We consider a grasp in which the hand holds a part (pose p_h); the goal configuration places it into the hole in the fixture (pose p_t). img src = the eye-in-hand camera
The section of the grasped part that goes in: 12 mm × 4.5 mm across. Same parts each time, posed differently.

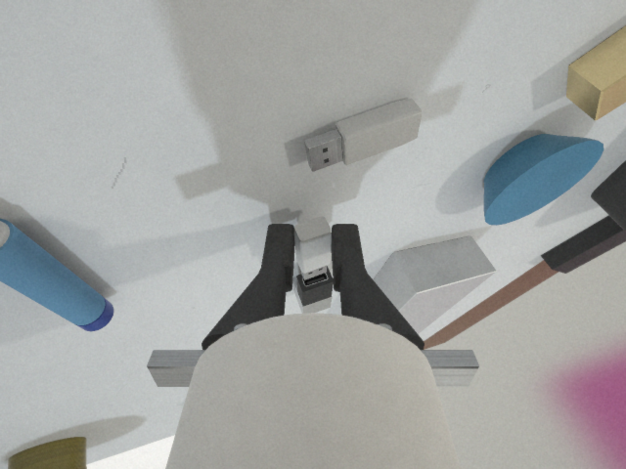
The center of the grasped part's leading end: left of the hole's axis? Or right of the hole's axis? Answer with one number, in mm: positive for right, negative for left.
-0.7
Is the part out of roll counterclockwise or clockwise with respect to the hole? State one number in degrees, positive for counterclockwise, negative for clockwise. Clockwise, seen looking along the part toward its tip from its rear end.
1.7
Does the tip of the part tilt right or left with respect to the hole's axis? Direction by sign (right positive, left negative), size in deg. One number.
1.5

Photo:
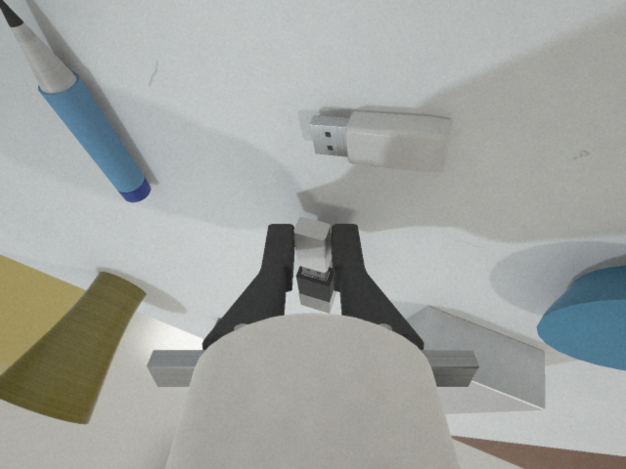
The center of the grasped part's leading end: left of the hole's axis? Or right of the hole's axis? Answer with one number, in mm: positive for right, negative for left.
0.0
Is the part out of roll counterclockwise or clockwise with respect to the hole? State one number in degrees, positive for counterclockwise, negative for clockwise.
0.0
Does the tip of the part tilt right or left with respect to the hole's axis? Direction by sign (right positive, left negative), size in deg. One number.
0.0

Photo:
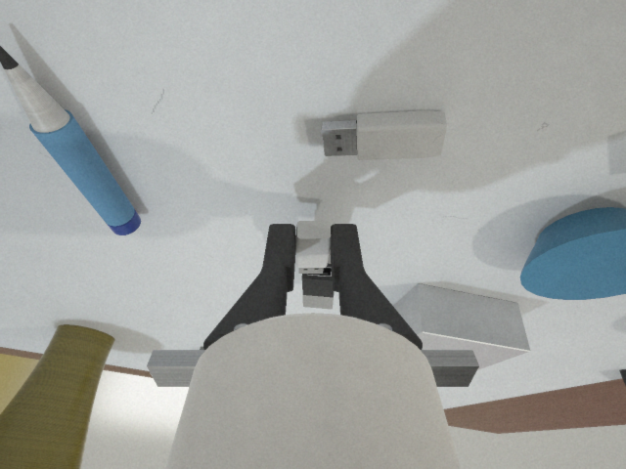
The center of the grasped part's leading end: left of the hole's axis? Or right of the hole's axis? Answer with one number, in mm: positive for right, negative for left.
-4.5
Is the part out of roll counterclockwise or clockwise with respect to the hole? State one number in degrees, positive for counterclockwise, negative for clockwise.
7.2
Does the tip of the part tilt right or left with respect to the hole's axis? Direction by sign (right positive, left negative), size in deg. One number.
-2.3

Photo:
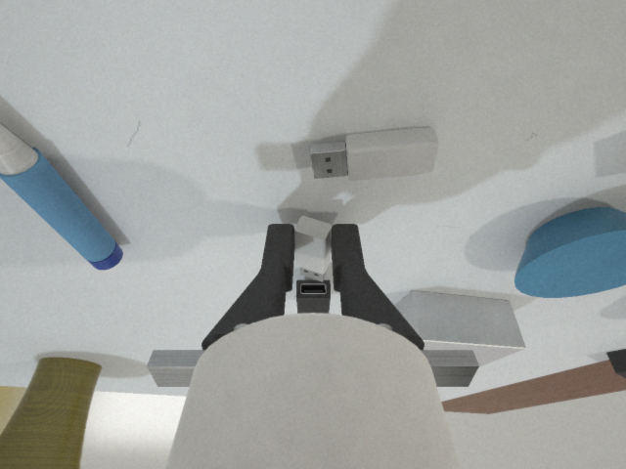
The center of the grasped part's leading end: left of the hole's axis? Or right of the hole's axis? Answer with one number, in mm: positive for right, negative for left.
-0.2
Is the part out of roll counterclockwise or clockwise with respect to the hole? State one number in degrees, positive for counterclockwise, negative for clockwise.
-21.0
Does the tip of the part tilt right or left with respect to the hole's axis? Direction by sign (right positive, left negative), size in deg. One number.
0.0
